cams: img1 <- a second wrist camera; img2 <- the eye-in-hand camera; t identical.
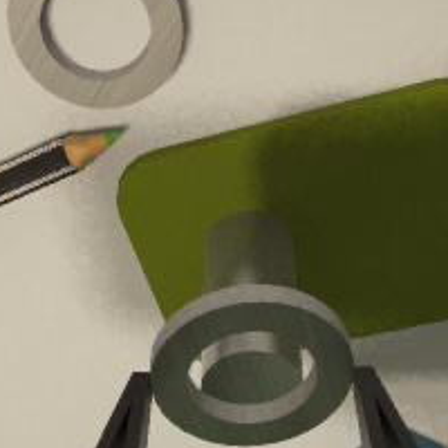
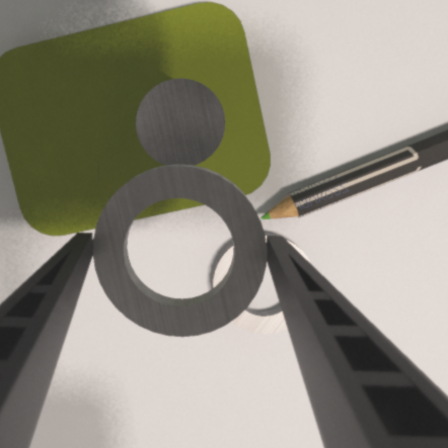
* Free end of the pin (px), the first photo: (252, 388)
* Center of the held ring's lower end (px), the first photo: (250, 361)
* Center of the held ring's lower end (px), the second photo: (179, 247)
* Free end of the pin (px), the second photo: (180, 123)
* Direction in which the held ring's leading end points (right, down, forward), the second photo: [0.10, -0.09, 0.99]
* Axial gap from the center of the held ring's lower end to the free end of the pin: 17.8 mm
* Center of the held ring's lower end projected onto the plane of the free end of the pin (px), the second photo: (179, 227)
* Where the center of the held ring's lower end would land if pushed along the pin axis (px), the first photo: (248, 293)
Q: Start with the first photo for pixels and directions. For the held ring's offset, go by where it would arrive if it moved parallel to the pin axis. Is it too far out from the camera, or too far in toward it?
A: Too far in toward the camera, 24.8 mm.
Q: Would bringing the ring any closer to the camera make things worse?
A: Yes
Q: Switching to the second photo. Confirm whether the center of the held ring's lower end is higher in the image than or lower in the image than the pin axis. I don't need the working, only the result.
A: Lower
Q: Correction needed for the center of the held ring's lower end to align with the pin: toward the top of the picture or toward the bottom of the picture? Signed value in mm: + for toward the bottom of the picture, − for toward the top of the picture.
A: -24.8
